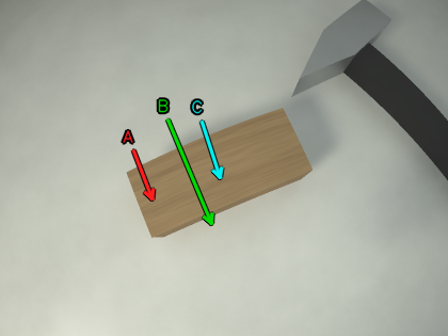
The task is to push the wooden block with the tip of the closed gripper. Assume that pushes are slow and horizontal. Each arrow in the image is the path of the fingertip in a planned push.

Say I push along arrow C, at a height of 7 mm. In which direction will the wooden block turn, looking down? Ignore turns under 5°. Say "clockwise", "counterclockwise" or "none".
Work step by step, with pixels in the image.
The push goes from [201, 121] to [220, 177].
In the image, it goes mostly down.
The center of mass is at [219, 173].
The push's line passes through the center of mass.
Pushing down, through the center of mass, slides it with almost no turn.
Answer: none
